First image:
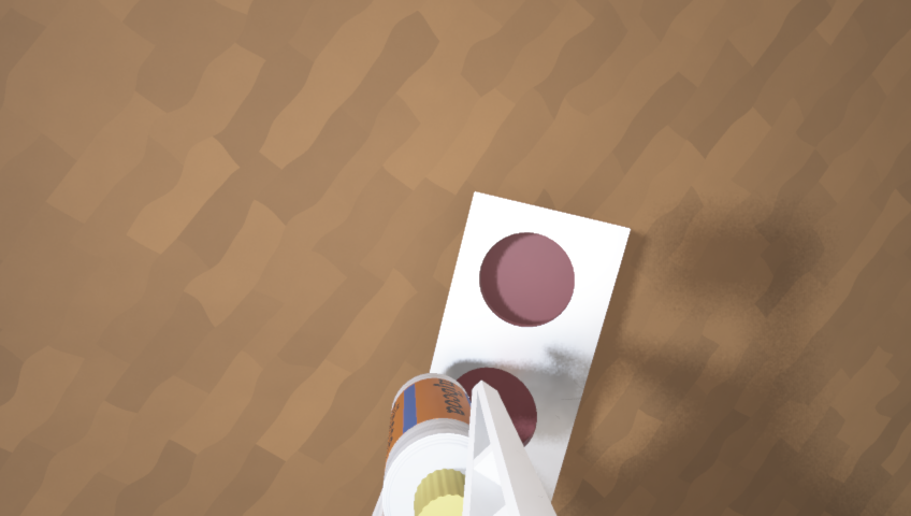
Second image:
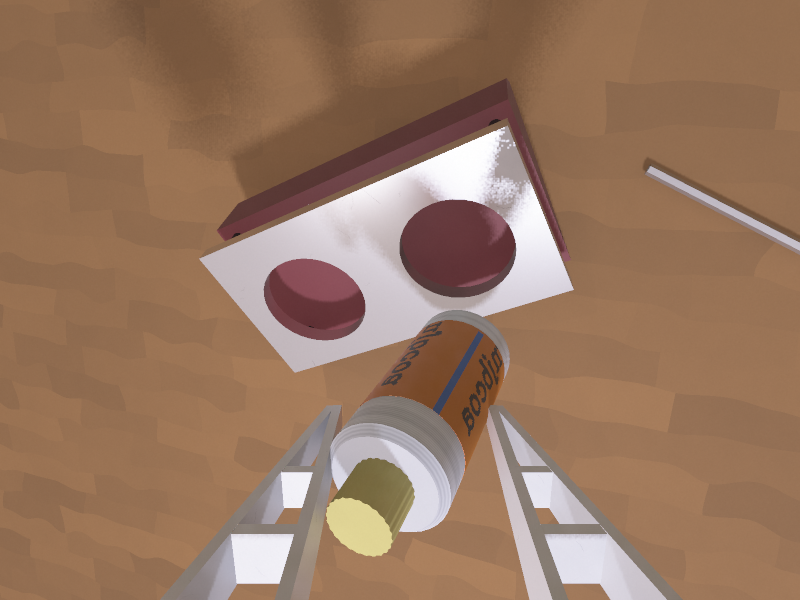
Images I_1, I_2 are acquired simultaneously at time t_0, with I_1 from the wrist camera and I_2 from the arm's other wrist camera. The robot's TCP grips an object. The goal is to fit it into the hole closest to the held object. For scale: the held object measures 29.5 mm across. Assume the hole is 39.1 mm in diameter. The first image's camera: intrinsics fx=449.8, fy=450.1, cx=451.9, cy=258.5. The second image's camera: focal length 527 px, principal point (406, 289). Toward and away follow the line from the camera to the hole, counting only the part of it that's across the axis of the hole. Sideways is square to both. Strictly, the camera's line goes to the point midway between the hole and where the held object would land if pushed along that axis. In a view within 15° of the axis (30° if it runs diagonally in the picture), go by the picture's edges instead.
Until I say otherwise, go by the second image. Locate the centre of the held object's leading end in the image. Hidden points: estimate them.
(464, 349)
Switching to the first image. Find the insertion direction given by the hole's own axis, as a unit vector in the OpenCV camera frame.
[0.24, -0.05, 0.97]
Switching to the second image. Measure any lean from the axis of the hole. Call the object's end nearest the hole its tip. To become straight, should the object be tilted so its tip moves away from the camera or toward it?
It should be tilted so its tip moves toward the camera.
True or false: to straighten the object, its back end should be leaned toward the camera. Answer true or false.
false
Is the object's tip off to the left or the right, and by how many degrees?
The right, 15°
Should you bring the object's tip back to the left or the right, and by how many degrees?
The left, 15°
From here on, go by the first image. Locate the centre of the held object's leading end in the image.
(431, 411)
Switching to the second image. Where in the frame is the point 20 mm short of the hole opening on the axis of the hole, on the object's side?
(453, 287)
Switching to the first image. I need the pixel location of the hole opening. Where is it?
(490, 413)
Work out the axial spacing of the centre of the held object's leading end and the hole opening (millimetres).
26.3
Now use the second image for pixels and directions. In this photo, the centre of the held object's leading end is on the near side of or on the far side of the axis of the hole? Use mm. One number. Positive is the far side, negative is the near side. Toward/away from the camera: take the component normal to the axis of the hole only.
+19.6
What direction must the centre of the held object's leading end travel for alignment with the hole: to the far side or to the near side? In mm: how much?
19.6 mm to the near side
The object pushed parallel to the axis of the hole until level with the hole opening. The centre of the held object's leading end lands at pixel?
(467, 298)
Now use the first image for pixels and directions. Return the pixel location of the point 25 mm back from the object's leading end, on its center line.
(435, 437)
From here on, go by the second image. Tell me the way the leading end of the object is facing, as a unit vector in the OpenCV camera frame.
[0.38, -0.38, 0.85]
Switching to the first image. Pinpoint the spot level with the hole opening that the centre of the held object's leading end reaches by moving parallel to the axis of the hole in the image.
(448, 388)
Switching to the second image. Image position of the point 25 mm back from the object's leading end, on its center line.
(439, 392)
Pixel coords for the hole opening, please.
(456, 251)
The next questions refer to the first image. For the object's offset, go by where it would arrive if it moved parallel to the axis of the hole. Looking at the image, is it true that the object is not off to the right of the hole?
Yes
